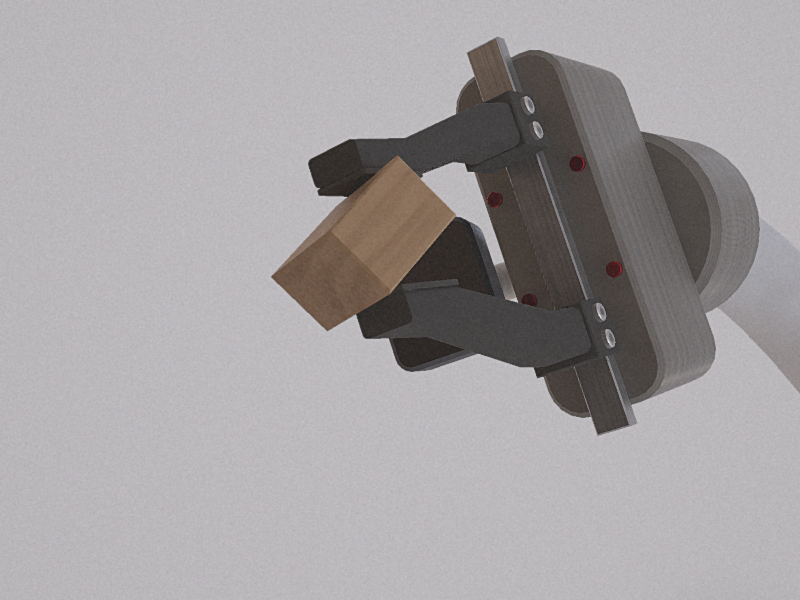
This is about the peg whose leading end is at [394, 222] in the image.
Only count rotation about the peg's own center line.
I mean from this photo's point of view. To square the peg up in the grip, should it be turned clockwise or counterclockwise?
Clockwise
